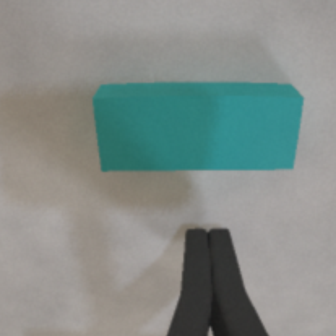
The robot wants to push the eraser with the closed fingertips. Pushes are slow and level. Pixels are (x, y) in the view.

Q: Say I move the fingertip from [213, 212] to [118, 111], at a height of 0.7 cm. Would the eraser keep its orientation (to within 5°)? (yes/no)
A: no
